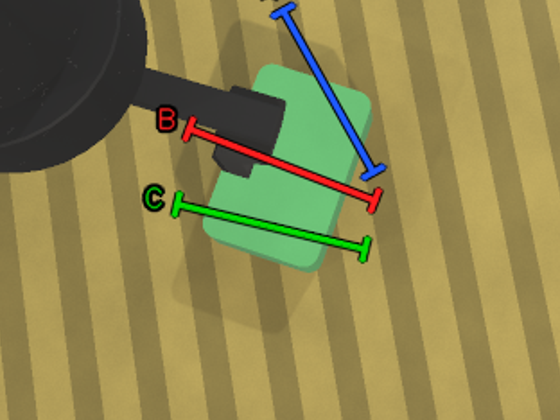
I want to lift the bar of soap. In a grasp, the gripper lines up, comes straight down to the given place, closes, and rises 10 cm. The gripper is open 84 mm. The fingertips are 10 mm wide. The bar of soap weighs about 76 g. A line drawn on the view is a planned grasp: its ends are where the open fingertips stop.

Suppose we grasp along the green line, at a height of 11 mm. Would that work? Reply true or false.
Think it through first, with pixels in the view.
Open fingertips: [177, 204] and [365, 249]
Way in: clear.
The fingers overlap it by 12 mm from their tips.
Width at the pads: 51 mm
Once gripped, the pads press on it head-on.
Weight: about 76 g
Center of mass: [290, 168], 27 mm horizontally from the middle of where it's gripped
The pads can hold that.
Answer: true
